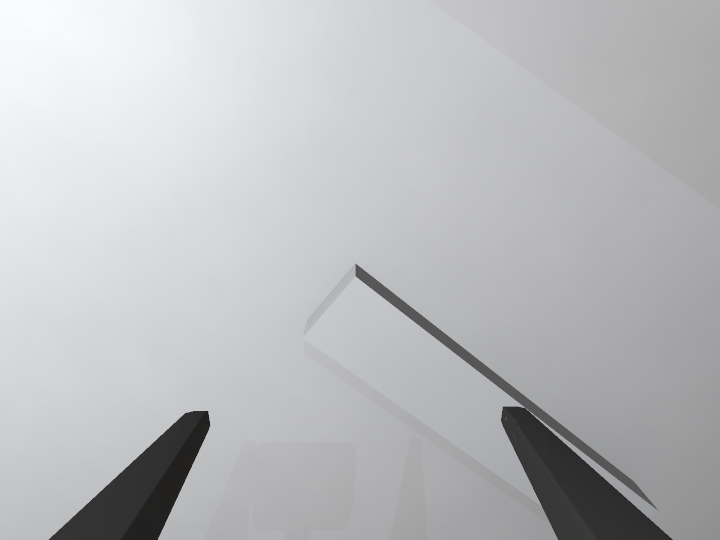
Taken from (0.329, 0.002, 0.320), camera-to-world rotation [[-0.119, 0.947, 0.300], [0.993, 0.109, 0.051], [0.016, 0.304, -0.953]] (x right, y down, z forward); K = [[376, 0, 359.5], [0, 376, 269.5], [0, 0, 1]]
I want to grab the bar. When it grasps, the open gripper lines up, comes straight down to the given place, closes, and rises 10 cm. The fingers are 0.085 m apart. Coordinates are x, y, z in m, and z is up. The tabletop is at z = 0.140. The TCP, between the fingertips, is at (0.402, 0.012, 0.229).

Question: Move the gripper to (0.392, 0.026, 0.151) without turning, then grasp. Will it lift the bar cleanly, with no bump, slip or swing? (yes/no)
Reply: no
